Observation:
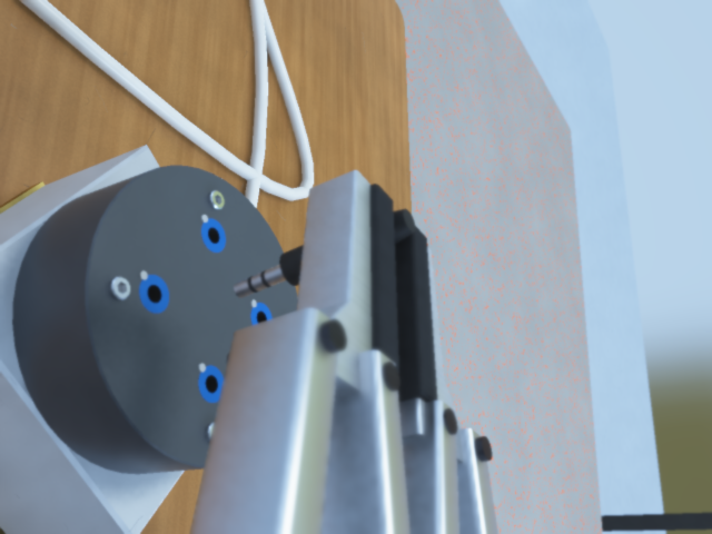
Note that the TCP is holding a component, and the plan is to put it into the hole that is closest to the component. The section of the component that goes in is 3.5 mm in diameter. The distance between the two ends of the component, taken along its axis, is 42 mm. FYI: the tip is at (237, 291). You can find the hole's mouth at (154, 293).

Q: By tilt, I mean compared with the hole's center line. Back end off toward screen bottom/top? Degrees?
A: Toward screen top, 7°
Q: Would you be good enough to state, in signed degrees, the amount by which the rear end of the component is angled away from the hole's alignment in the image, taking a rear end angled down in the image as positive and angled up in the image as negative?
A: -7°
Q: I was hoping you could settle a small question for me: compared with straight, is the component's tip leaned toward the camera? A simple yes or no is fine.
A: Yes
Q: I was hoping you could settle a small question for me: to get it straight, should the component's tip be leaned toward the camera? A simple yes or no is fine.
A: No
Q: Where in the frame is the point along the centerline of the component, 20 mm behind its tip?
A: (314, 259)
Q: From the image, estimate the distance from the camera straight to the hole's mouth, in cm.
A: 17.0 cm
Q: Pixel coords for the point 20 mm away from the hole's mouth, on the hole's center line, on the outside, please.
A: (221, 276)
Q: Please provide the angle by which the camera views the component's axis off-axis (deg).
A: 55
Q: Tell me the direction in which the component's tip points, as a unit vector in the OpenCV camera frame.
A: [-0.84, 0.33, 0.43]
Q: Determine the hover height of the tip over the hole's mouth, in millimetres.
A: 21.3
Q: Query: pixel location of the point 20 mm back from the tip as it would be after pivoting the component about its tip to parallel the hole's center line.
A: (314, 272)
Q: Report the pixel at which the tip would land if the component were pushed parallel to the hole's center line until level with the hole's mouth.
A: (165, 308)
